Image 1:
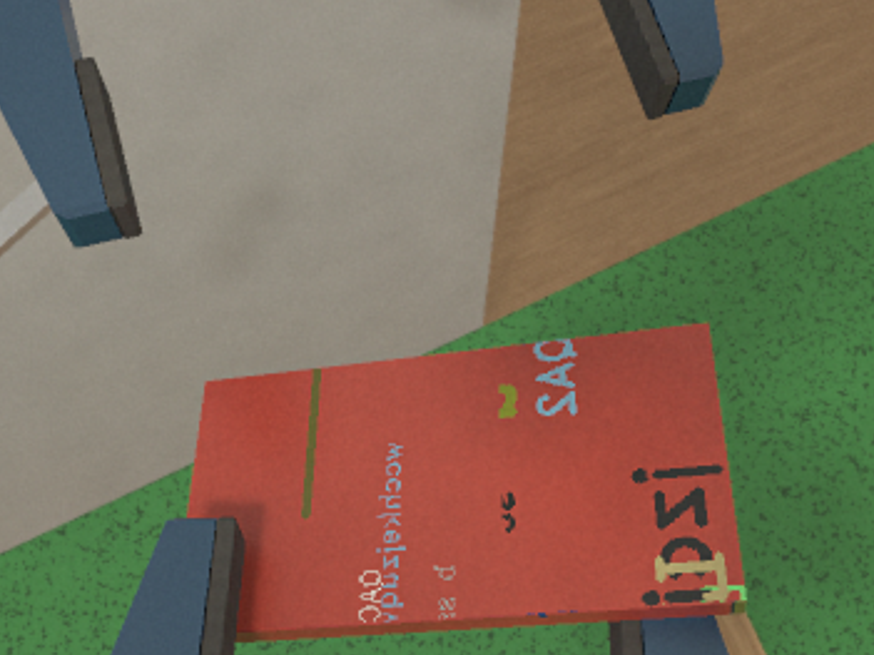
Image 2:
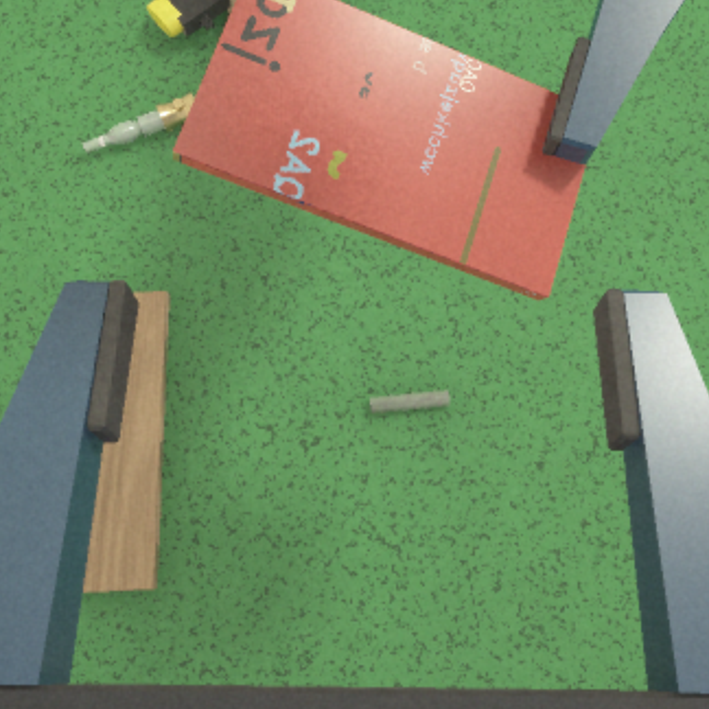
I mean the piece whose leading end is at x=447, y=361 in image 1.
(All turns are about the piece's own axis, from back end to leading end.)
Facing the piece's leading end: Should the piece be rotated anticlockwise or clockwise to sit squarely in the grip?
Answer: Anticlockwise
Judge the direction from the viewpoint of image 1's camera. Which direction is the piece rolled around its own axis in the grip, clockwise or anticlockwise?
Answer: Anticlockwise
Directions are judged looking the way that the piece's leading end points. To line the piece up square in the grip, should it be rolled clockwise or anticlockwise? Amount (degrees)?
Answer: Clockwise, 14°
